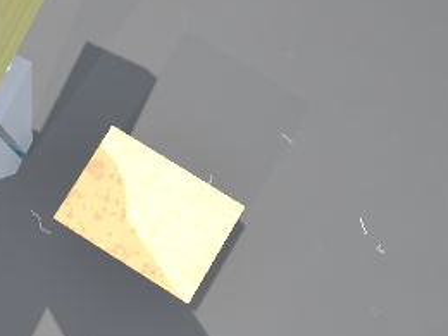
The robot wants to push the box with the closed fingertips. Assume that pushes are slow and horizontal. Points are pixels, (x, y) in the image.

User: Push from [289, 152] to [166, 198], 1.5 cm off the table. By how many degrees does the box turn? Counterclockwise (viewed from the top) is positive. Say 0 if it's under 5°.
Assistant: 0
